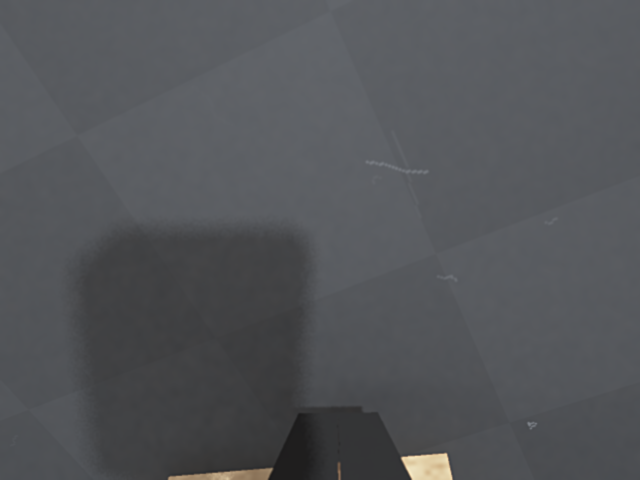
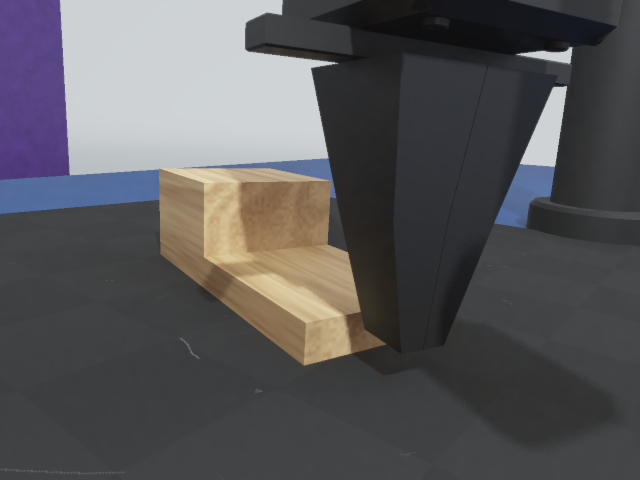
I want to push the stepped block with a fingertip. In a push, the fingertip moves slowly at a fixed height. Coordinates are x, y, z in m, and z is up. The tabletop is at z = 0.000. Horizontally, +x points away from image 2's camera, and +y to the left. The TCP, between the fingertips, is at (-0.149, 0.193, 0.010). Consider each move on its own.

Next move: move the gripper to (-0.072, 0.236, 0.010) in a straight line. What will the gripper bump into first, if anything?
The stepped block

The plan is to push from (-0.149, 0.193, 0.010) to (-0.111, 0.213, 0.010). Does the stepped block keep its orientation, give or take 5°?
Yes

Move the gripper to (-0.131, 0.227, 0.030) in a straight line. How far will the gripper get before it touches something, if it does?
All the way

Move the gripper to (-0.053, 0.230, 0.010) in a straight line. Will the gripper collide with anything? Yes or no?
Yes

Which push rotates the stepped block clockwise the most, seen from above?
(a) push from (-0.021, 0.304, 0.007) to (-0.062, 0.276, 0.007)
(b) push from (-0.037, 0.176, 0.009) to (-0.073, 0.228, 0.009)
(b)
